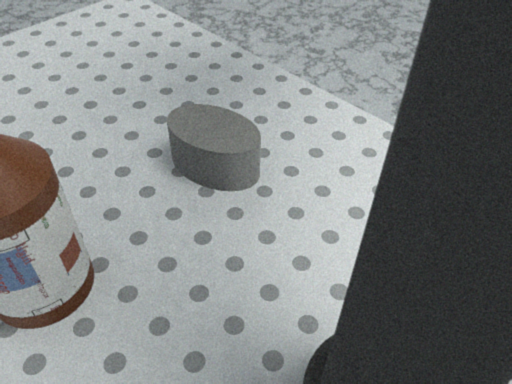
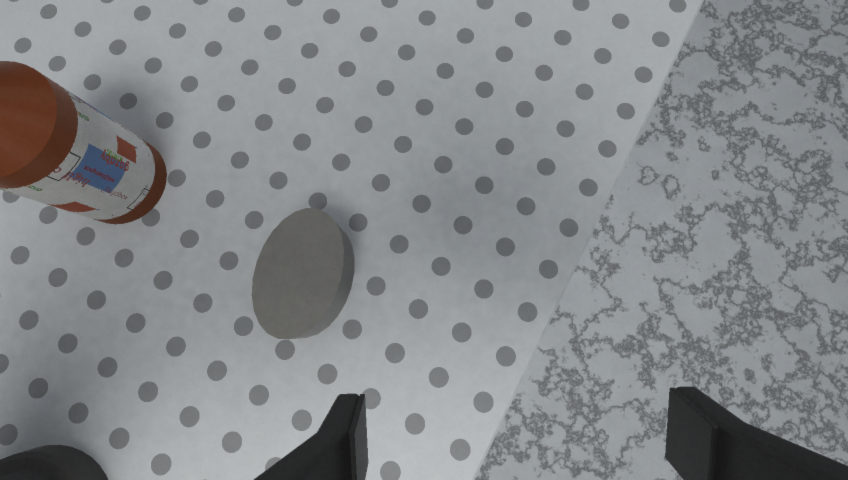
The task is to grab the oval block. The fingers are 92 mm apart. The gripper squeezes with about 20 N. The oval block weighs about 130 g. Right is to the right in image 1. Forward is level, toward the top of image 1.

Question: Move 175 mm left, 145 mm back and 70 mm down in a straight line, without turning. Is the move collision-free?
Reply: No
